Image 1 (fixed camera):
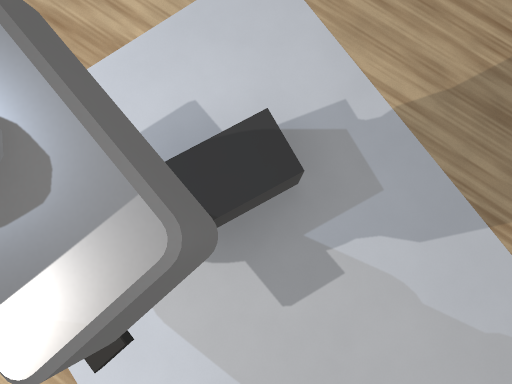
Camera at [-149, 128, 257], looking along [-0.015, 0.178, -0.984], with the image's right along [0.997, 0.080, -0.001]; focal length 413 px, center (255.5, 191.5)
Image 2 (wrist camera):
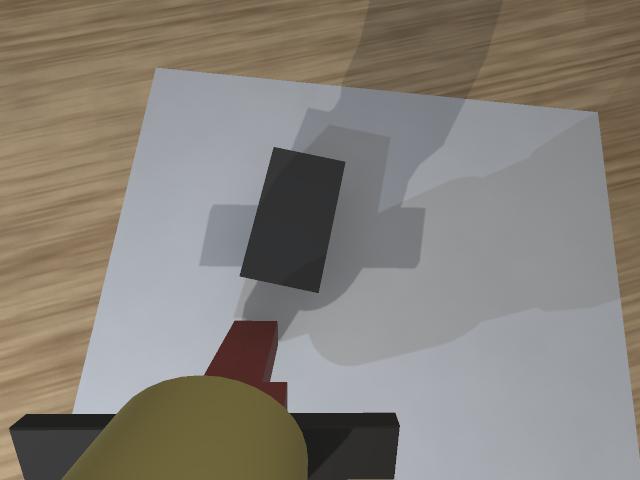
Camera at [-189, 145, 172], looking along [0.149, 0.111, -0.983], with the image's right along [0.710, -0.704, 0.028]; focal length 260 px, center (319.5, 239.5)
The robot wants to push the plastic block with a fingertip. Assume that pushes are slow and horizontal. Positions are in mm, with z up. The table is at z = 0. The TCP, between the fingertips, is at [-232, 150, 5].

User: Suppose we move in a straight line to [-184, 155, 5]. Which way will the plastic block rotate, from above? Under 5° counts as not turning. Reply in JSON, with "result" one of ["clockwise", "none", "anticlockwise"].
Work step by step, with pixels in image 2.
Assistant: The push goes from [256, 332] to [306, 271].
In image 2, it goes mostly up.
The center of mass is at [297, 224]. Projected to the push's height, it's at [298, 229].
The push's line passes right of the center of mass.
Pushing up, right of the center of mass, turns it counterclockwise.
Answer: {"result": "anticlockwise"}
